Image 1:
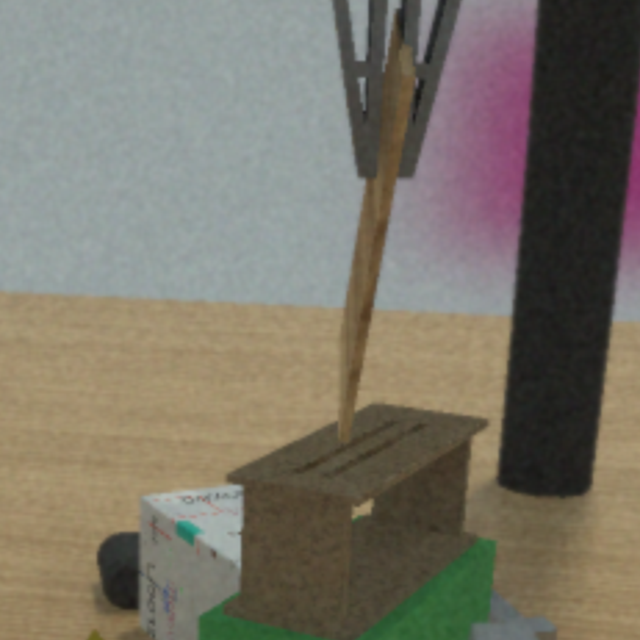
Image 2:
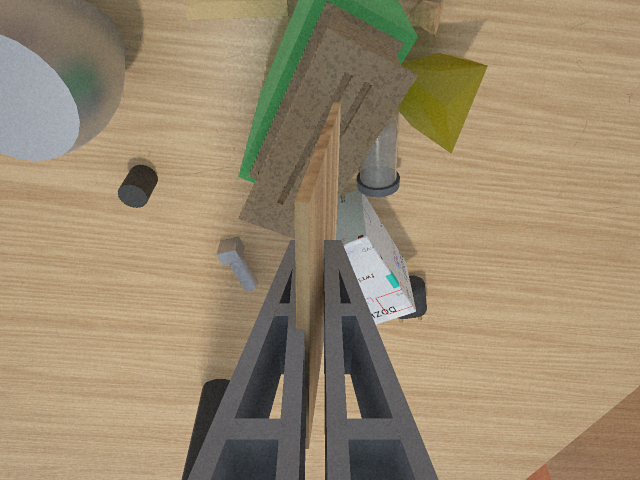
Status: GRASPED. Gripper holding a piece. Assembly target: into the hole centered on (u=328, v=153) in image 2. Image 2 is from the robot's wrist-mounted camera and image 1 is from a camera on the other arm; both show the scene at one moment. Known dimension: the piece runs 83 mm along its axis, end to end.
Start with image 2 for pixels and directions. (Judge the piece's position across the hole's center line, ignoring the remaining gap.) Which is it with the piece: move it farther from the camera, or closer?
Move it closer to the camera, 6 mm.
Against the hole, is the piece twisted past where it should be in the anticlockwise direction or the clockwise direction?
anticlockwise
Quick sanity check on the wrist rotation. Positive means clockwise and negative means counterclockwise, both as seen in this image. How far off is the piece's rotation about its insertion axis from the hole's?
-26°
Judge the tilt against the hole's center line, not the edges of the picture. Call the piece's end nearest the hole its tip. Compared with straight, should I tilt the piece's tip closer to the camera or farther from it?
Closer to the camera.
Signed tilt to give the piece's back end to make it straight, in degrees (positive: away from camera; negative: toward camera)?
+14°
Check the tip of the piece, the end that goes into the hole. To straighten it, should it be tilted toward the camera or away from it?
Toward the camera
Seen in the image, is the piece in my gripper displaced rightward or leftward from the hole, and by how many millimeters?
Rightward, 2 mm
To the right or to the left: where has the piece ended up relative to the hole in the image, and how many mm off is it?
To the right, 2 mm
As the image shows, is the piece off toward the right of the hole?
Yes
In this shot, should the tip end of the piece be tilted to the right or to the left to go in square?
It should be tilted to the left.
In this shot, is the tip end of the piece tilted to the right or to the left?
It's tilted to the right.
